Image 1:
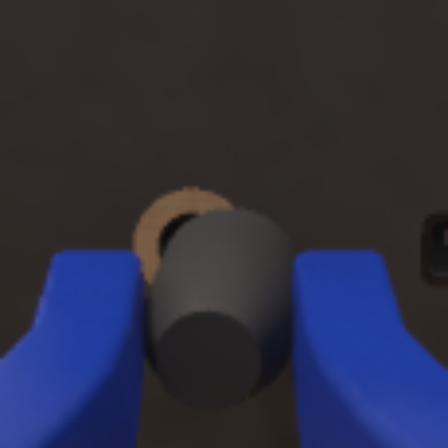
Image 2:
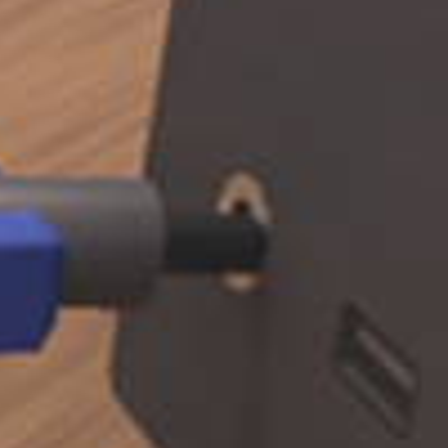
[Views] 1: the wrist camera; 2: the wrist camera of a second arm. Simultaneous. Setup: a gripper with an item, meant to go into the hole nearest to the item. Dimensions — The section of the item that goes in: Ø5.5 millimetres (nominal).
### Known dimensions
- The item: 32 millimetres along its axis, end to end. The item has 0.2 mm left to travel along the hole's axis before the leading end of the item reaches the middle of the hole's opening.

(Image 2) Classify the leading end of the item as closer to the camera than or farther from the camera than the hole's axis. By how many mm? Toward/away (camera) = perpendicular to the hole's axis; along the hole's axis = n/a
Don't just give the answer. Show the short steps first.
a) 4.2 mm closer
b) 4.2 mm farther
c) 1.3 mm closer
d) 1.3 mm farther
Image 2: tip at (259, 245), hole at (241, 232)
Image 1: tip at (241, 241), hole at (192, 246)
Let g be the gap along the axis, d the offset away from image 2's camera, and s the offset downward in image 2
s ≈ 1.2 mm
In image 2 it looks -1.5 mm out along the axis: 0.91 g + 0.42 d = -1.5
In image 1 it looks 4.1 mm across the axis (right is positive): -0.82 d + 0.57 s = 4.1
Solving: g = 0.3 mm, d = -4.2 mm
Final answer: a

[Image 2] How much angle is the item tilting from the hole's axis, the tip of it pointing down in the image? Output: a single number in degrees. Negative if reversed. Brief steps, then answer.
Tip at (259, 245)
10 mm back along its center line: (150, 244)
If it were straight, that would be at (152, 247)
The difference has a component of 3.0 px up in the image
At about 11.52 px/mm, that's 3.0 / 11.52 = 0.3 mm
Its tail end leans asin(0.3 / 10) = 2° that way, so its tip points down in the image
Final answer: 2

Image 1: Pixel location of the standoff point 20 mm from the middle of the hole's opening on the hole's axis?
(178, 317)

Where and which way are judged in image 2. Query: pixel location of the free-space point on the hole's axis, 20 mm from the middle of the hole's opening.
(28, 235)

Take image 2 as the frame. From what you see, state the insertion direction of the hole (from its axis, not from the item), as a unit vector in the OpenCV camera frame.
[0.98, -0.03, 0.19]

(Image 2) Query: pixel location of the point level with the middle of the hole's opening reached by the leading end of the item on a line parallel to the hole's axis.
(262, 245)

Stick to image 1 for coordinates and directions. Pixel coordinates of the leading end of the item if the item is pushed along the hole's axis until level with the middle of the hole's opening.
(241, 240)

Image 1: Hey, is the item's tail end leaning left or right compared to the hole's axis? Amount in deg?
left, 3°

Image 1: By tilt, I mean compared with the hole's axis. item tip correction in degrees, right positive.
-3

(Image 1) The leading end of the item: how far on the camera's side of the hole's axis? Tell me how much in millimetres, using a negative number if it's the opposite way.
1.2

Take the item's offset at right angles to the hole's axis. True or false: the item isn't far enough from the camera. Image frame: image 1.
True
